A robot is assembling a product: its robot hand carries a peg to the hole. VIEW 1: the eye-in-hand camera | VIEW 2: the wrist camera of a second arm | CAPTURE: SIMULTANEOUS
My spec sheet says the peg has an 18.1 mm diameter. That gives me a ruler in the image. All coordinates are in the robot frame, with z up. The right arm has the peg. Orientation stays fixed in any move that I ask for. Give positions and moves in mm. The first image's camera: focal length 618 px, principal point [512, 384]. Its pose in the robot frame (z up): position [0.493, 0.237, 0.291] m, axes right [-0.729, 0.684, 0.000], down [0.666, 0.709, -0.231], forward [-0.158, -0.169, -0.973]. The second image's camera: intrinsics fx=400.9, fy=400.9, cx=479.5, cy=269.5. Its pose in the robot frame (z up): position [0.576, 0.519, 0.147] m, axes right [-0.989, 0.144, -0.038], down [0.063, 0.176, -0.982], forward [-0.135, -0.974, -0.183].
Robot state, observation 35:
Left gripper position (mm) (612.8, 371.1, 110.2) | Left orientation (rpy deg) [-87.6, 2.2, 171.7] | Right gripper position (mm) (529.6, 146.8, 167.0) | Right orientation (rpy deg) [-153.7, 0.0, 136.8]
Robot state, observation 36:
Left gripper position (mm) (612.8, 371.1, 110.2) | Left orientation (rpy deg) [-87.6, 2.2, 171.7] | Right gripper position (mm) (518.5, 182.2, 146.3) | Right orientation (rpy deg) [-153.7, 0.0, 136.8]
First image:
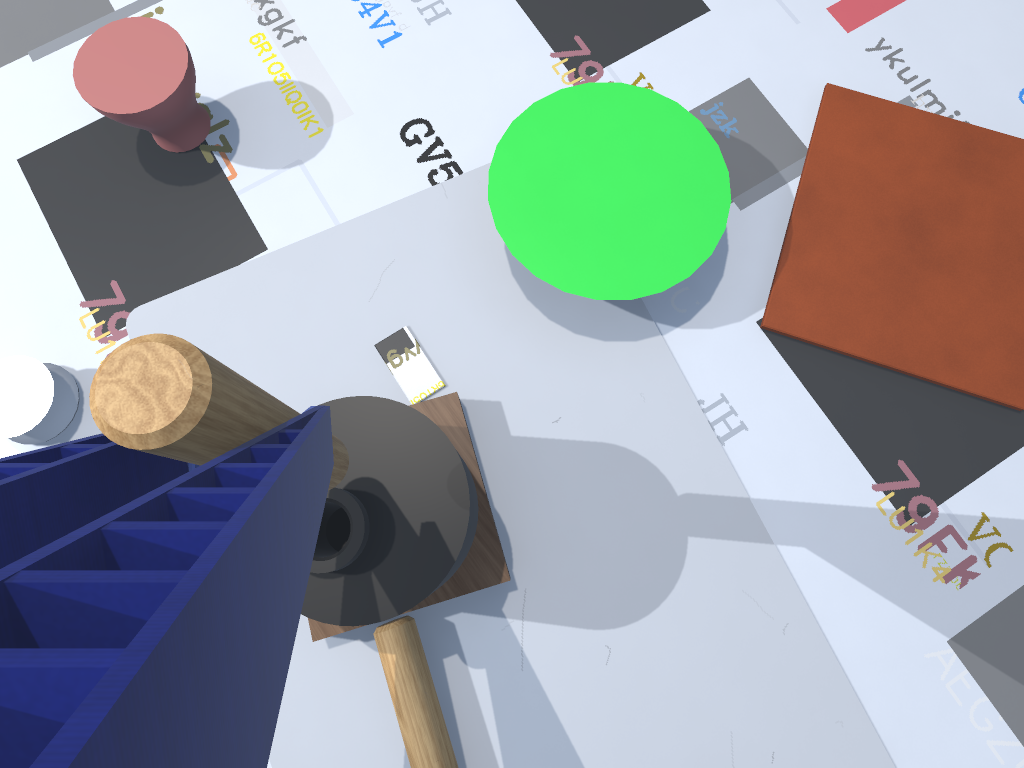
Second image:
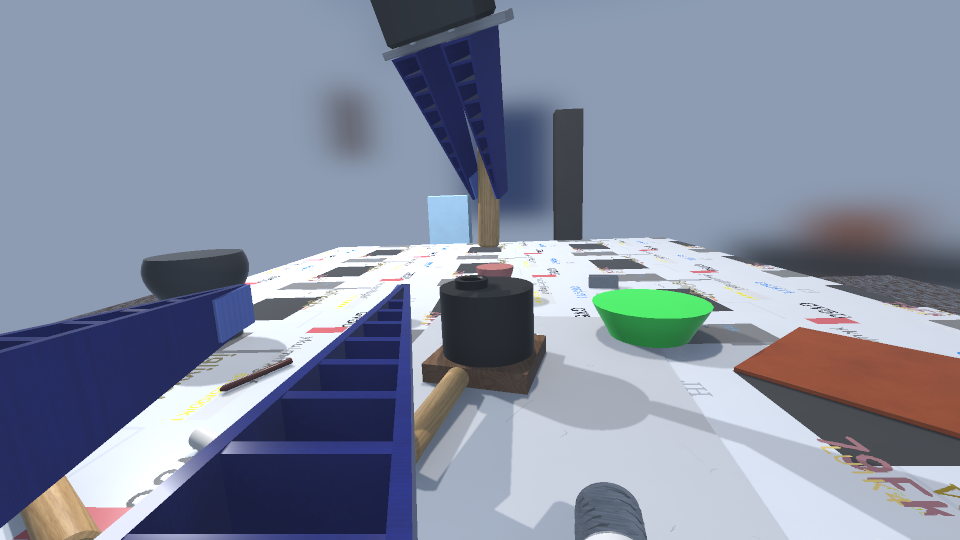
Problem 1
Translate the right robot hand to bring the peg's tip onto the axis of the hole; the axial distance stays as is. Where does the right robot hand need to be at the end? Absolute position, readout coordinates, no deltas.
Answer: (535.8, 192.7, 146.3)

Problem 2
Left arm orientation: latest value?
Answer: [-87.6, 2.2, 171.7]

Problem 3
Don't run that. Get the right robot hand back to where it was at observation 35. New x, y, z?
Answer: (529.6, 146.8, 167.0)
